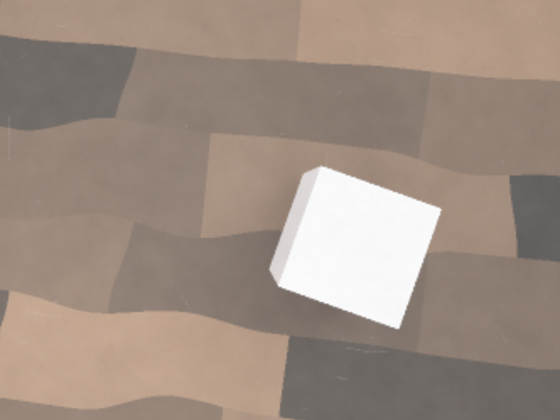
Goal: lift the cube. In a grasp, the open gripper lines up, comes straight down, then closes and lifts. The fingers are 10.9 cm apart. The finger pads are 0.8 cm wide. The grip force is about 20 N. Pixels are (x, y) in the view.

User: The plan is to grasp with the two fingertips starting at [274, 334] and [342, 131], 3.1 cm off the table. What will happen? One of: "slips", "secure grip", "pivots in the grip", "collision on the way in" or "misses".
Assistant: secure grip
